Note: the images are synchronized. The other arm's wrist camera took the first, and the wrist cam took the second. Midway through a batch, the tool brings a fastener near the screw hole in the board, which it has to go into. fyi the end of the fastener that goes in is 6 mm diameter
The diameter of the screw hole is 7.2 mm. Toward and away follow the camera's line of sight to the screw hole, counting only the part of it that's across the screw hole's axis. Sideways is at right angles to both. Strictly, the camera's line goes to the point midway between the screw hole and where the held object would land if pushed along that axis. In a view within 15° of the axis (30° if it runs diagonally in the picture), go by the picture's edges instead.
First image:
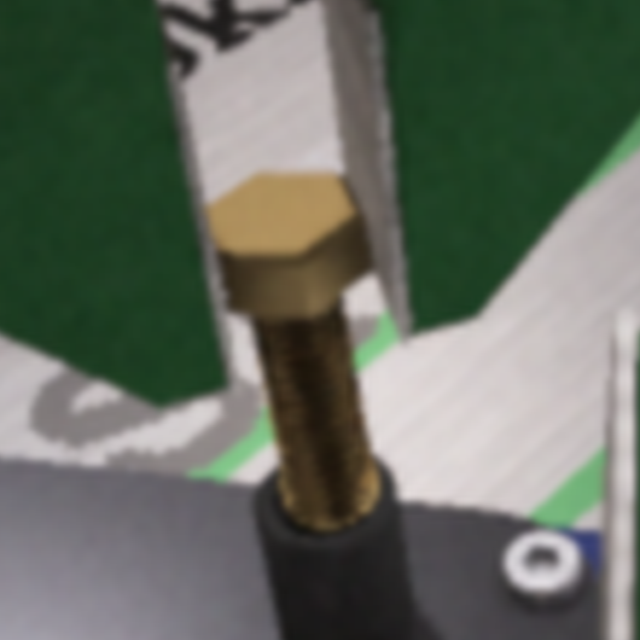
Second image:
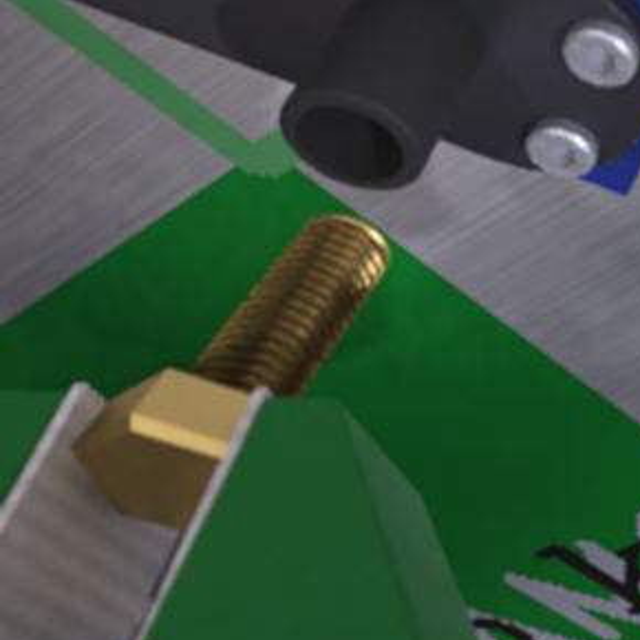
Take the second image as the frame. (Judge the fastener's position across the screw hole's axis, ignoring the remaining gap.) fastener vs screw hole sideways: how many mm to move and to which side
3.0 mm, left
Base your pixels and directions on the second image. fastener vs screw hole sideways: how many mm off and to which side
3.0 mm, right
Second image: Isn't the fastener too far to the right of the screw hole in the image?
Yes
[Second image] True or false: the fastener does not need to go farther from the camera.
True
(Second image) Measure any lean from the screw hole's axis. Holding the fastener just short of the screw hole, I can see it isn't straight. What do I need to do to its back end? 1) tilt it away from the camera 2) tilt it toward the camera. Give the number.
1
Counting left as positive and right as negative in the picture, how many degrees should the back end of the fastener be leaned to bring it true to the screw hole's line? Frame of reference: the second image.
-5°
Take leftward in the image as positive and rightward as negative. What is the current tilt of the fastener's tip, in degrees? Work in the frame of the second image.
-5°
